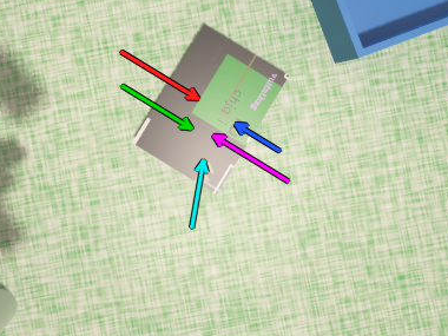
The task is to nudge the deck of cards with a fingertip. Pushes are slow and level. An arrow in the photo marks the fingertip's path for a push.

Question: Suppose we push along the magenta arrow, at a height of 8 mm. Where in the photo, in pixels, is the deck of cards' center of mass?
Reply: (210, 108)

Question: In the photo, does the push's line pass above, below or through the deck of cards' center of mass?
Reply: Below it

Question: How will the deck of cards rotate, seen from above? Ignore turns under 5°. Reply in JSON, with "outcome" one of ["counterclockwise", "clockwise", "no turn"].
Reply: {"outcome": "clockwise"}
